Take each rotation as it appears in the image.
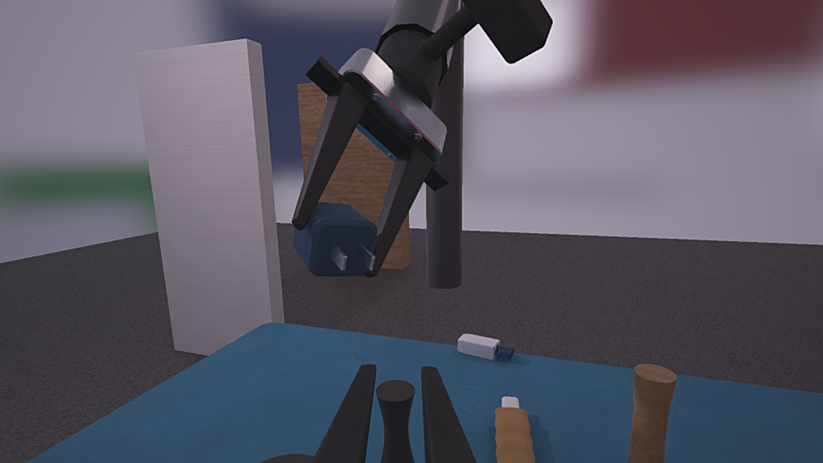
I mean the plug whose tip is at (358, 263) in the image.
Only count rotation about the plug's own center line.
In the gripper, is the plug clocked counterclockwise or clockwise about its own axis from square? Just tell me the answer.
counterclockwise
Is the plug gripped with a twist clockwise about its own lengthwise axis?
no
